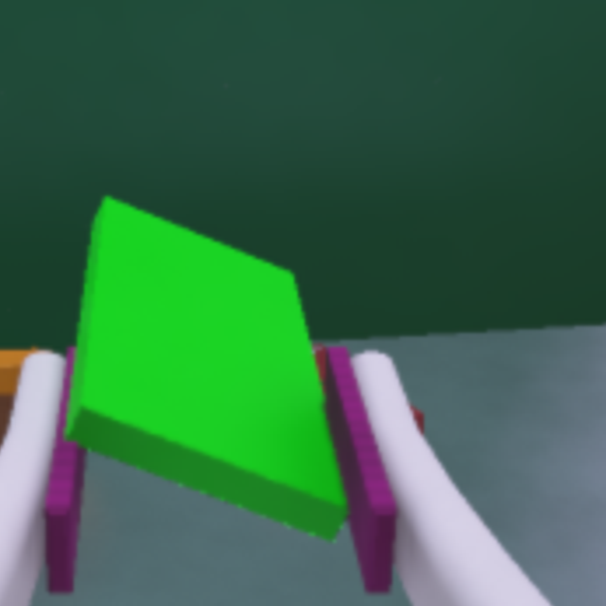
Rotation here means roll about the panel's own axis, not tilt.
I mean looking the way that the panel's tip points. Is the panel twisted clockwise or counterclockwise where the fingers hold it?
clockwise
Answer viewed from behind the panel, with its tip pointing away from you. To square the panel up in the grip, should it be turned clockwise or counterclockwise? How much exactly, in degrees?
counterclockwise, 24°
